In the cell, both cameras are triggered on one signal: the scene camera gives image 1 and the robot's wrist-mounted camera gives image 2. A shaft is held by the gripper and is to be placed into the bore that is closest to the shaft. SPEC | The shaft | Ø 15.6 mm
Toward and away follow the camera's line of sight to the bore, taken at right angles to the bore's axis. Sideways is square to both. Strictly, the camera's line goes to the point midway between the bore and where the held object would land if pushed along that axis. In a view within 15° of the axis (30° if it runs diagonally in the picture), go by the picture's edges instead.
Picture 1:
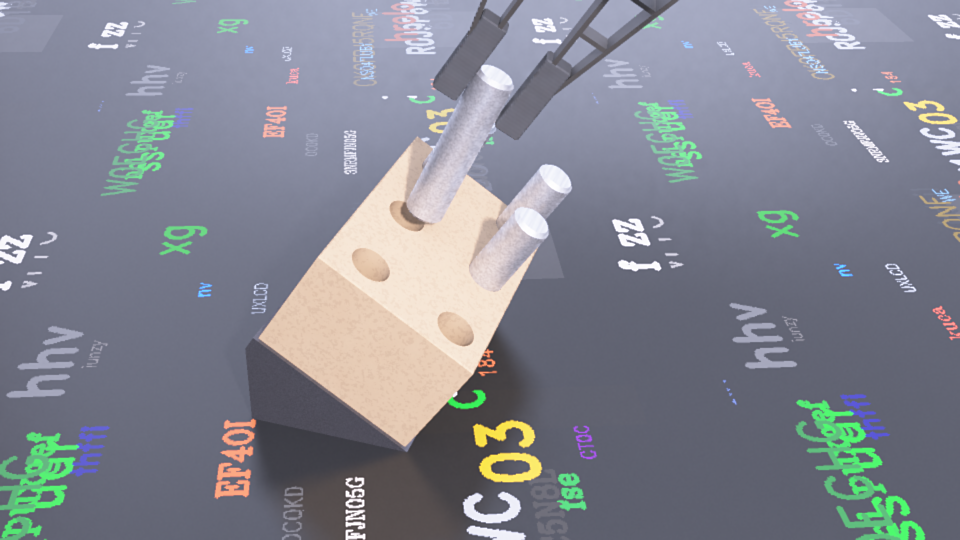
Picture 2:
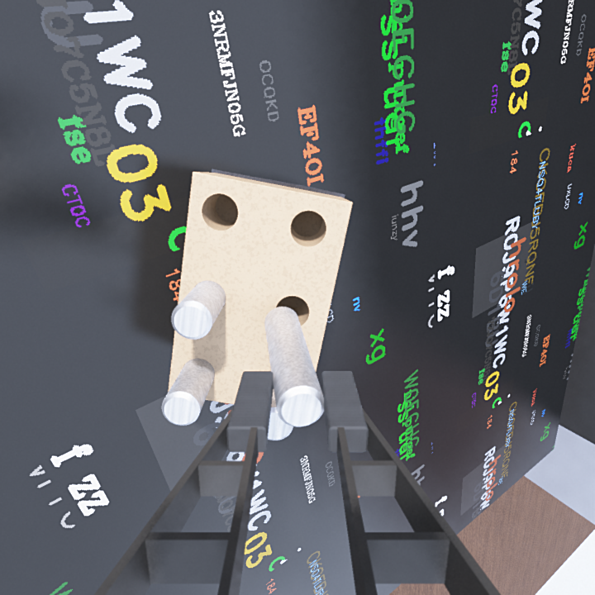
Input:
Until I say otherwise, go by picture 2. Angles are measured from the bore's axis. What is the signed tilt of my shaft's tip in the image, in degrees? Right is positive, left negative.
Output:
-8°
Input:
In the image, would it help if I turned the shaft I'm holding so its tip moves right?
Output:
Yes
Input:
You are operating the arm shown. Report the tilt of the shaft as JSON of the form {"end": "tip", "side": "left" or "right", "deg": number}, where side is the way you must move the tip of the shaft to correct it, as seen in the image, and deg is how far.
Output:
{"end": "tip", "side": "right", "deg": 8}
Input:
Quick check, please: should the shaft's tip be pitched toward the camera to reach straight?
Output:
No
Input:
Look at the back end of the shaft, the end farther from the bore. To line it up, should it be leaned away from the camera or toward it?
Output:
Toward it
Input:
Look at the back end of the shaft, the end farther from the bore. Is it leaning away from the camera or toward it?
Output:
Away
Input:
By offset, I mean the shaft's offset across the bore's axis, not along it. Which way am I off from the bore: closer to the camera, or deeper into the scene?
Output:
Deeper into the scene.
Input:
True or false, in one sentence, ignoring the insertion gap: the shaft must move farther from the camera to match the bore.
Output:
False, it must not move farther from the camera.
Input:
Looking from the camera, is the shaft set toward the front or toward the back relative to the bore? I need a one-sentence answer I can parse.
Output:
It is set toward the back.
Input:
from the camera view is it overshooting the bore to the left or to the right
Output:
to the left
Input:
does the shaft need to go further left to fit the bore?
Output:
no
